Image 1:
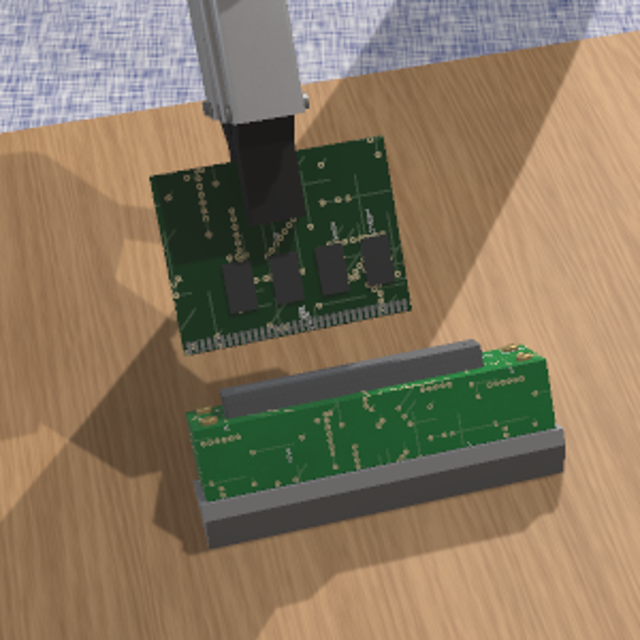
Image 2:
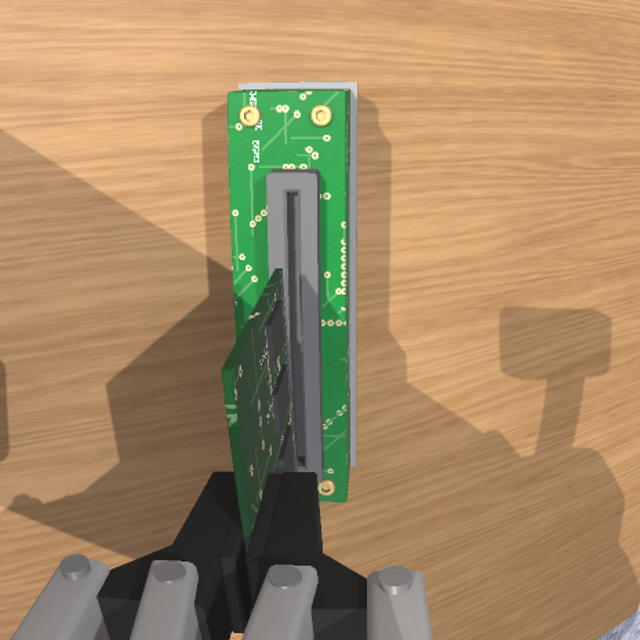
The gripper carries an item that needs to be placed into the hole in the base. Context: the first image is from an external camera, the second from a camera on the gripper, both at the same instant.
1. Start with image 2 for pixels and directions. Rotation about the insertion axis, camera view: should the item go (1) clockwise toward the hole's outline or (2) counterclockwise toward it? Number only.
1
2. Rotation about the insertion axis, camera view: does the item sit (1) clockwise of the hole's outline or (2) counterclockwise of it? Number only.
2
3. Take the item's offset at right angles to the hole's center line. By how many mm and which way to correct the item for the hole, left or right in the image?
3.9 mm left
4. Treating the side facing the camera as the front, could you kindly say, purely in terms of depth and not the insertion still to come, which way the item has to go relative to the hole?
Toward the front
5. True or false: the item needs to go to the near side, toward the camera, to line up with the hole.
True
